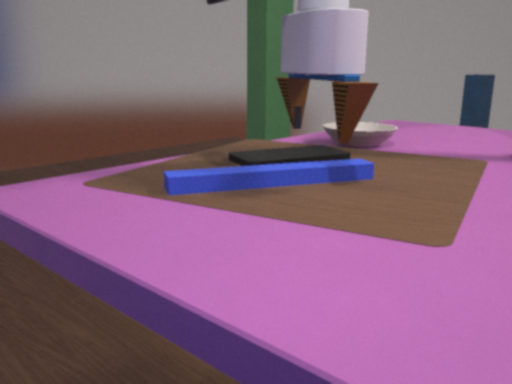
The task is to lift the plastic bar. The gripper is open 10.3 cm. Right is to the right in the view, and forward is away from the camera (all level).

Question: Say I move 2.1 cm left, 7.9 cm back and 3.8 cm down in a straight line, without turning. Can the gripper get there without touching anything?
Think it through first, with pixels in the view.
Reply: Path of the gripper's tip: [317, 135] to [304, 189]
Height above the table: 4.8 cm to 1.0 cm
After 7.3 cm, a finger hits the plastic bar at [281, 166].
Answer: No
